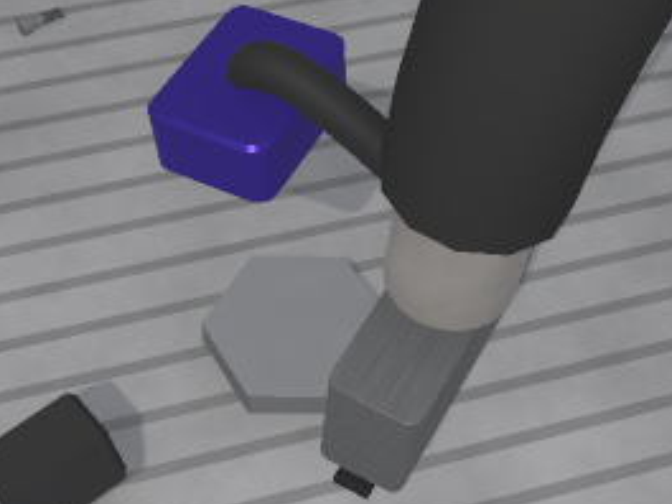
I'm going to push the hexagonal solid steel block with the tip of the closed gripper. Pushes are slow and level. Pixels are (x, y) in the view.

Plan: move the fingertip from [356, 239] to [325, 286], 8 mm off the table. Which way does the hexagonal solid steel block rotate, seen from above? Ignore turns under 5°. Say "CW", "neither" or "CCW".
neither
